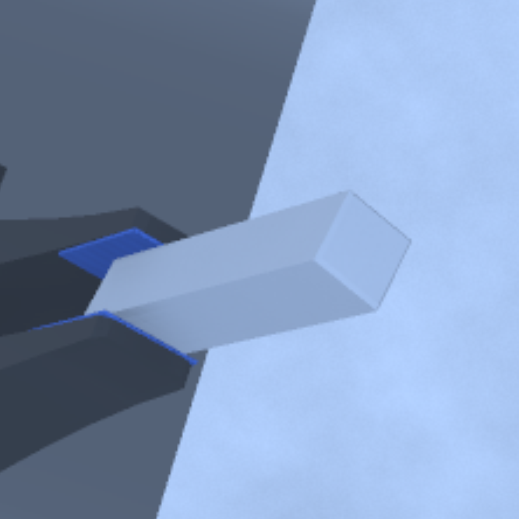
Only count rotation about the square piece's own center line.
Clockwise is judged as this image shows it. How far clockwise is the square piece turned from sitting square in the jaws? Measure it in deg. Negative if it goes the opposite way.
9
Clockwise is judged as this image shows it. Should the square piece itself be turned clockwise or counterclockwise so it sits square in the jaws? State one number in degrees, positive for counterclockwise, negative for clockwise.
9
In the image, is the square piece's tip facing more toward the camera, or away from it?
toward
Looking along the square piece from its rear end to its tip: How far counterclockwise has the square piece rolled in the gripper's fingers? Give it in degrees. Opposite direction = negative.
9
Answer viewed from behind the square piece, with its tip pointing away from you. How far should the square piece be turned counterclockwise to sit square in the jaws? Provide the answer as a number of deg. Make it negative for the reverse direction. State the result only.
-9
